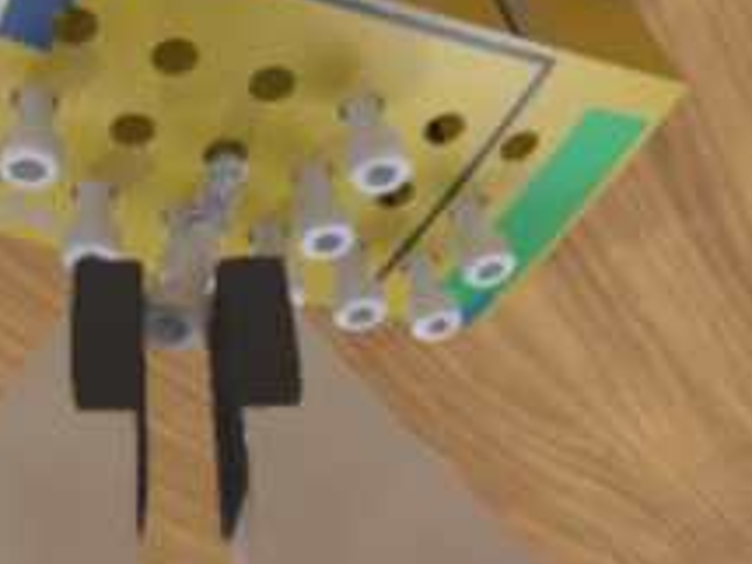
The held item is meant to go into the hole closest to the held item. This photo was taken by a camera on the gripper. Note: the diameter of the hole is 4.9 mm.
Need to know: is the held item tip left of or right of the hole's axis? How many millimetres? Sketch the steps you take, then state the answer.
Tip at (228, 167), hole at (225, 154)
Gap along the axis ≈ 1.6 mm
Pushed straight in, it lands at (227, 157)
Its miss has a component of 1.1 px right
Scale that way ≈ 9.28 px/mm
Offset = 1.1 / 9.28 = 0.1 mm
Answer: 0.1 mm right

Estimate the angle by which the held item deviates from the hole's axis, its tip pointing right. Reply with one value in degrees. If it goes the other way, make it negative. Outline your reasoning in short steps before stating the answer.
Tip at (228, 167)
20 mm back along its center line: (183, 293)
If it were straight, that would be at (246, 315)
The difference has a component of 59.2 px left
At about 10.93 px/mm, that's 59.2 / 10.93 = 5.4 mm
Its tail end leans asin(5.4 / 20) = 16° that way, so its tip points right
Answer: 16

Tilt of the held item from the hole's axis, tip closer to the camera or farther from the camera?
Farther

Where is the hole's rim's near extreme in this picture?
(223, 139)

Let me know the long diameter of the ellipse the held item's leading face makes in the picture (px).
37

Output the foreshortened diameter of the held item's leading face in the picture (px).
28

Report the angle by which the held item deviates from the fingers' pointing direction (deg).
19

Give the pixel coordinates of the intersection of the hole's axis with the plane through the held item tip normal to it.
(227, 165)
